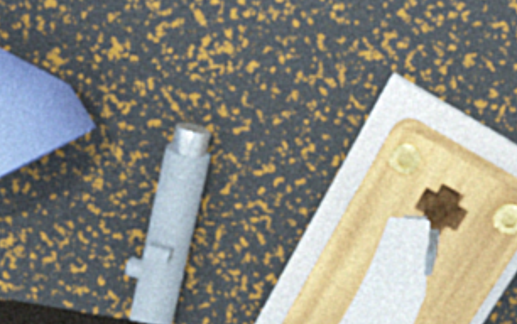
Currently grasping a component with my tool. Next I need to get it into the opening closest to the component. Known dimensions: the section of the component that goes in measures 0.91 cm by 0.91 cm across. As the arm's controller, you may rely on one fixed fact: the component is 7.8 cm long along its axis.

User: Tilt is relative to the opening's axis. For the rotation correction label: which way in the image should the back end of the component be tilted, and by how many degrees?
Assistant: Right, 2.5°
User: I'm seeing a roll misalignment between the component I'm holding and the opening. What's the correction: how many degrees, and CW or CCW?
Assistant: 26.6° CW
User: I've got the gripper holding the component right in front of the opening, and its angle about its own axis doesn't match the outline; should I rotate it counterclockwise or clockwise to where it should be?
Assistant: Rotate it 26.6° clockwise.
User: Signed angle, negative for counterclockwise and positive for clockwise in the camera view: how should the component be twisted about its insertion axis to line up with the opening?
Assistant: 26.6°
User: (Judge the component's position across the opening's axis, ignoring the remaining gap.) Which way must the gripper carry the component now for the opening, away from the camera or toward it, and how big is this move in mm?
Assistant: Away from the camera, 1.1 mm.
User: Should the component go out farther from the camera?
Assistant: Yes
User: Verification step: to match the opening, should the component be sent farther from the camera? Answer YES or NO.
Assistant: YES
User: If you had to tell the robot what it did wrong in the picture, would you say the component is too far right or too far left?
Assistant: I'd say it's too far left.
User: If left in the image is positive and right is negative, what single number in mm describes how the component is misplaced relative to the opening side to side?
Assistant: +3.9 mm
